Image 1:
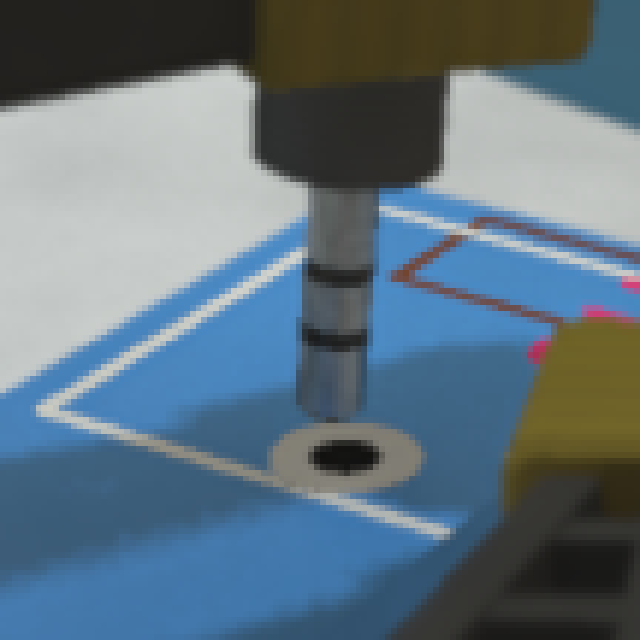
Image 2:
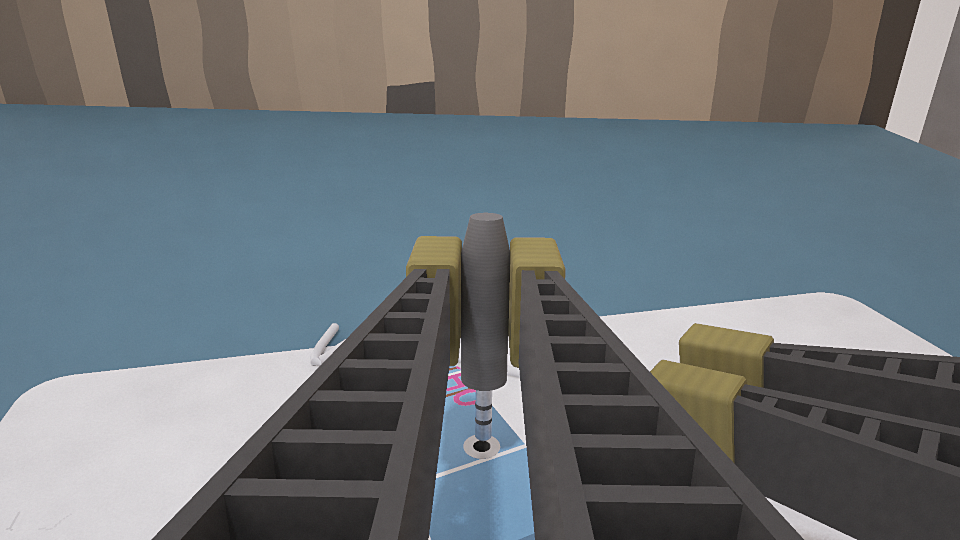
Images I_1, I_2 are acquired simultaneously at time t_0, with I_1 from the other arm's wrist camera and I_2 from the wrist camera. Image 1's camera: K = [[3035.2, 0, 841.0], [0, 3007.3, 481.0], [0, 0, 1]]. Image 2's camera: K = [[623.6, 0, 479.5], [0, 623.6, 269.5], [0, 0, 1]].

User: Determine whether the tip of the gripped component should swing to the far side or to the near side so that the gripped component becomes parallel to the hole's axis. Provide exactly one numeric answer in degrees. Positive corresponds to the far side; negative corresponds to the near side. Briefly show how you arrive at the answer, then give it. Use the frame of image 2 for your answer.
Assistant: If it were straight, the gripped component would be seen about 51° from end-on
It's seen about 56° from end-on
Its upper end leans 56 - 51 = 5° to the far side, so its tip points to the near side
=> 5

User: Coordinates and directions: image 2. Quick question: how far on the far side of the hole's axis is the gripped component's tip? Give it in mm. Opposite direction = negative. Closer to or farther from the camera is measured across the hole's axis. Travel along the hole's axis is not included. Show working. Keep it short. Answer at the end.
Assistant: Image 2: tip at (483, 437), hole at (481, 446)
Image 1: tip at (329, 411), hole at (345, 457)
Let g be the gap along the axis, d the offset away from image 2's camera, and s the offset to the right in image 2
s ≈ 0.3 mm
In image 2 it looks 1.7 mm out along the axis: 0.76 g + 0.65 d = 1.7
In image 1 it looks -0.8 mm across the axis (right is positive): 0.88 d + 0.47 s = -0.8
Solving: g = 3.2 mm, d = -1.1 mm
=> -1.1
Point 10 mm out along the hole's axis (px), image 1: (342, 285)
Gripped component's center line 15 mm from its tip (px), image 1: (348, 138)
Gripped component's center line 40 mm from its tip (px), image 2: (485, 258)
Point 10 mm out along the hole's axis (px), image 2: (482, 408)
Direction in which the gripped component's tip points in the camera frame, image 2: [-0.01, 0.94, 0.33]
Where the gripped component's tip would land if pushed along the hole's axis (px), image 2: (483, 449)
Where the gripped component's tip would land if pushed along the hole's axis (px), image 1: (330, 464)

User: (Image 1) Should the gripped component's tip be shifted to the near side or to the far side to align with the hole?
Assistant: Far side

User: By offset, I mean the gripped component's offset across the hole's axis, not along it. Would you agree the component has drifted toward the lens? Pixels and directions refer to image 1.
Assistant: Yes

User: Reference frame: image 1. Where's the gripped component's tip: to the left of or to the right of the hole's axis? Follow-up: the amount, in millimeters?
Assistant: Left, 0.8 mm

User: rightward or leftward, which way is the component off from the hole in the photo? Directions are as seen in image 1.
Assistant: leftward
